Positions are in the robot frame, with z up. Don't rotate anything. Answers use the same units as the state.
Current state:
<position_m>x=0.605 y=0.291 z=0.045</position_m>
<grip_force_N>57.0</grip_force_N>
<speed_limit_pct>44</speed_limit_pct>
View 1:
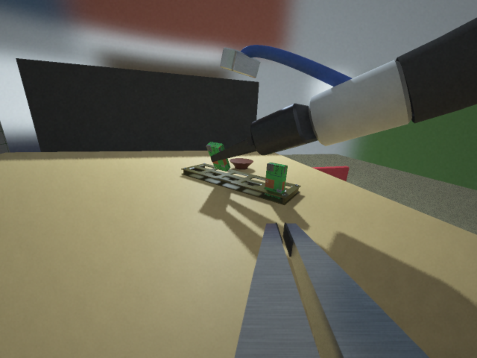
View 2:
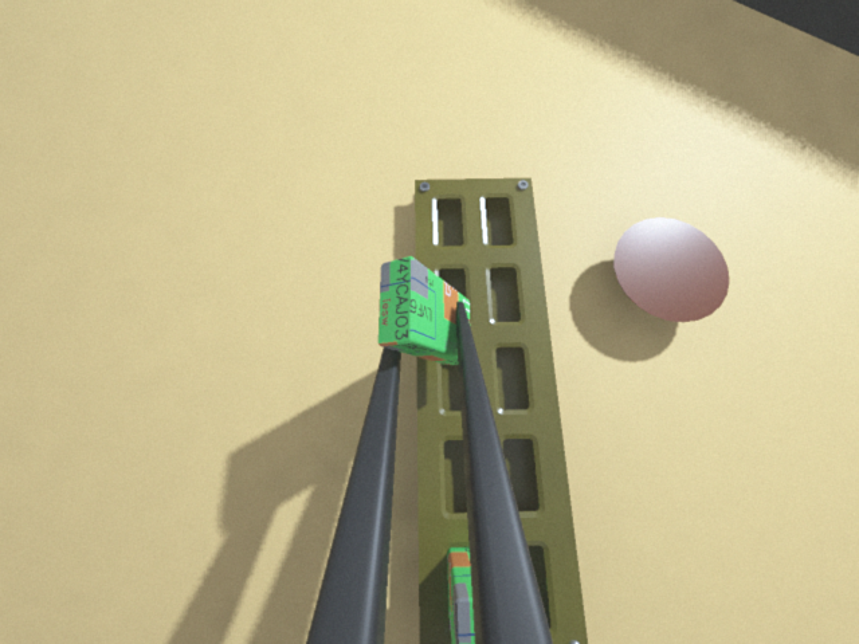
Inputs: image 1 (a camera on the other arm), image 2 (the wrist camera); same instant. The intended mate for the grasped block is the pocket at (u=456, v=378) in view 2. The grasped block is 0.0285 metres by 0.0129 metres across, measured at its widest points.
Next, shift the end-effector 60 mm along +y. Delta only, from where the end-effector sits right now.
x=0.000 y=0.060 z=0.000
